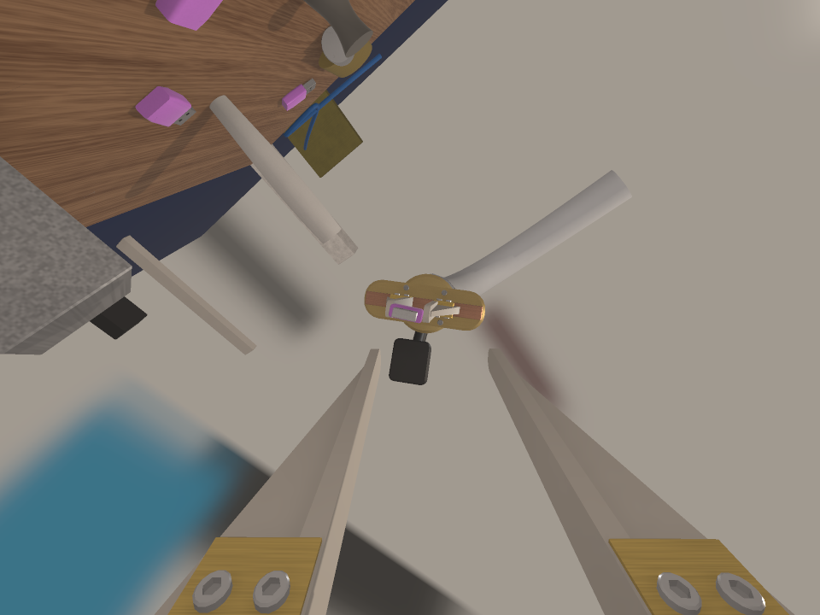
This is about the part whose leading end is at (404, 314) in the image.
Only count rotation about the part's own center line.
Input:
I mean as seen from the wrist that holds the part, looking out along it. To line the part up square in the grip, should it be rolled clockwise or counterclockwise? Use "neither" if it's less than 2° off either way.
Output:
Clockwise
